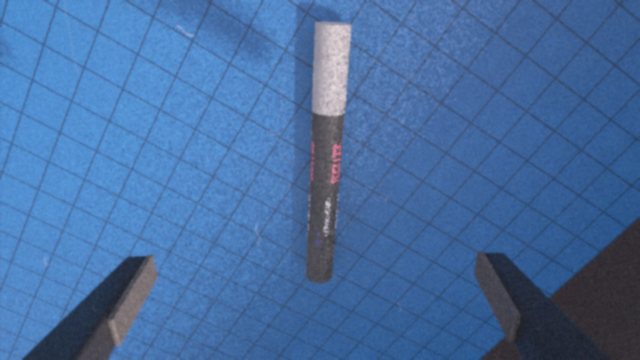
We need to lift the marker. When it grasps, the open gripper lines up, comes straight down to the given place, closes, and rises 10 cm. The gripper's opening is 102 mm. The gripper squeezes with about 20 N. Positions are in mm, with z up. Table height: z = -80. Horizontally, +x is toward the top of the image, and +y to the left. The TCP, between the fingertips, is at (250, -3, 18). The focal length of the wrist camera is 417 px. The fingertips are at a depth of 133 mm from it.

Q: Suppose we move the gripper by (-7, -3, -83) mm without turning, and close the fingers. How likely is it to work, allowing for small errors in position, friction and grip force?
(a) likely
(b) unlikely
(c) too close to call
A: b

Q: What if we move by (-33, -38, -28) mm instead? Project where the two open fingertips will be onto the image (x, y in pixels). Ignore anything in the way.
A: (284, 287) and (531, 285)

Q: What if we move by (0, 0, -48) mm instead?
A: (196, 195) and (437, 192)

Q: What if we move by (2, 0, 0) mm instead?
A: (154, 259) and (476, 256)

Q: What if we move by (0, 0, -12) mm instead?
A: (168, 244) and (463, 241)

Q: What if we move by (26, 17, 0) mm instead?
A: (82, 194) and (430, 190)

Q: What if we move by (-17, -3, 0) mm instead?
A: (172, 305) and (475, 303)

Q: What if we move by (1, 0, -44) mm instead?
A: (193, 197) and (440, 194)
